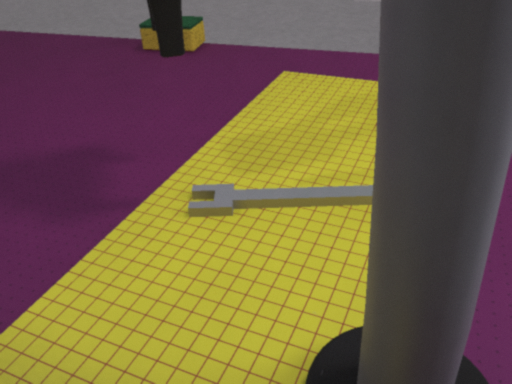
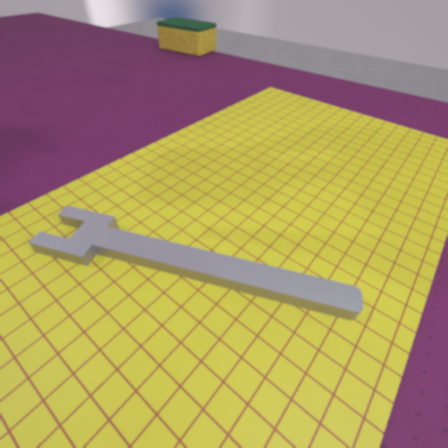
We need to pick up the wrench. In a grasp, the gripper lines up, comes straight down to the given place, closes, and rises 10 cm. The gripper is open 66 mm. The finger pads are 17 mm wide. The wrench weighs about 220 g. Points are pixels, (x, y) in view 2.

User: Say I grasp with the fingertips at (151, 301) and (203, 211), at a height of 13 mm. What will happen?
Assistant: The fingers miss it, and close on air.
